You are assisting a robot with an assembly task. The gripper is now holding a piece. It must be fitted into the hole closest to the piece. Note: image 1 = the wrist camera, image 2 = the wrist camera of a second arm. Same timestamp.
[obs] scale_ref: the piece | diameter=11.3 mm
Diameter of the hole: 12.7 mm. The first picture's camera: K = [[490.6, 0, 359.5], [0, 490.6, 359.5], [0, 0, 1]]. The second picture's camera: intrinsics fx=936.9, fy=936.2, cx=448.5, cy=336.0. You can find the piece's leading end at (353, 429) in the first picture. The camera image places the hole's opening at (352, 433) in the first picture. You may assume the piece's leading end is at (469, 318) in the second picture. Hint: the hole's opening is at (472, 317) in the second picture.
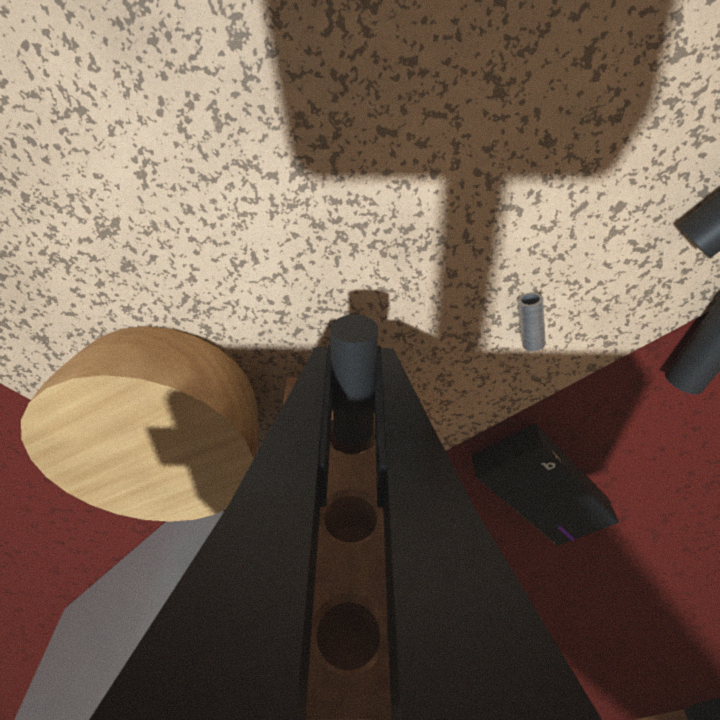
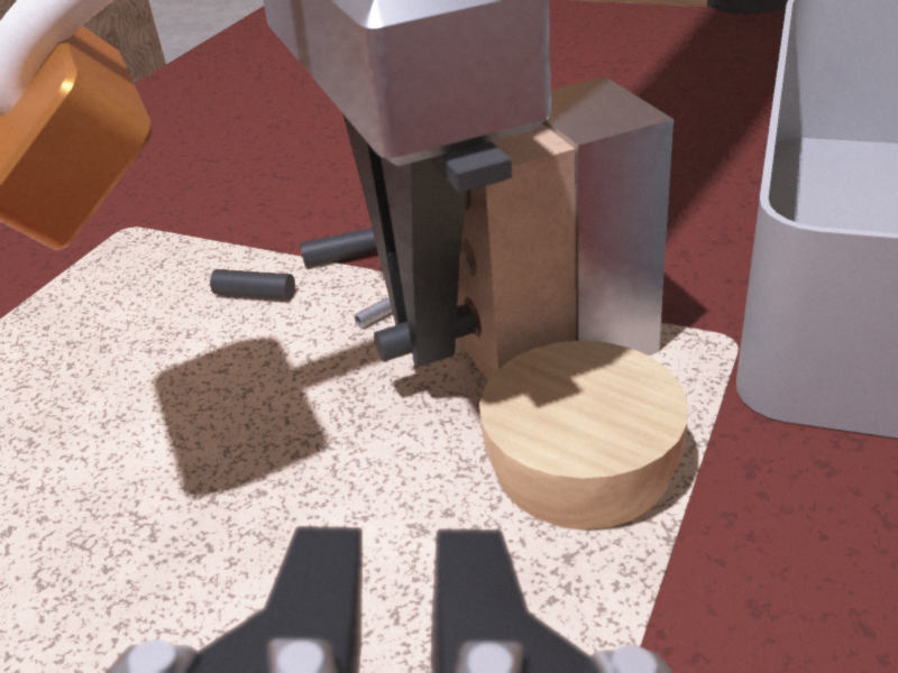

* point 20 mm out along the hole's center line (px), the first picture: (352, 380)
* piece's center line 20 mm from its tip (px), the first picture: (353, 375)
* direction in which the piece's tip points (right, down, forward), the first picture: [-0.01, 0.77, 0.64]
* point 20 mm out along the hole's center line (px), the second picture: (421, 333)
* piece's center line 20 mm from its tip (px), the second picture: (418, 334)
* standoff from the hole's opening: 1.1 mm
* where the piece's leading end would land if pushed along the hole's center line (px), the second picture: (472, 317)
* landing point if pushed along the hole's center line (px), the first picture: (353, 432)

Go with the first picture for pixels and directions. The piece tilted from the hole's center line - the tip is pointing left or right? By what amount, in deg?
0.2° right
